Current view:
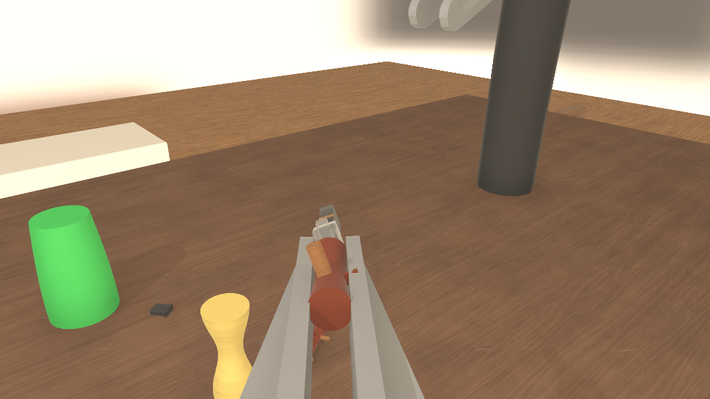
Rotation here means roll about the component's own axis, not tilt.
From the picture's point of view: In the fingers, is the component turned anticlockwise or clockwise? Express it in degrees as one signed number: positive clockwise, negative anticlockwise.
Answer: -19
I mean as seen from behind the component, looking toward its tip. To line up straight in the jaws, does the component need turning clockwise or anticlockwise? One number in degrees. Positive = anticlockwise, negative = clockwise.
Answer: -19
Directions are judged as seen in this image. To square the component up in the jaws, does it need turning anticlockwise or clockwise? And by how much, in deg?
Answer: Clockwise, 19°
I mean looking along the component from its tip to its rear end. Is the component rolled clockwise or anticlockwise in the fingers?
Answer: Clockwise
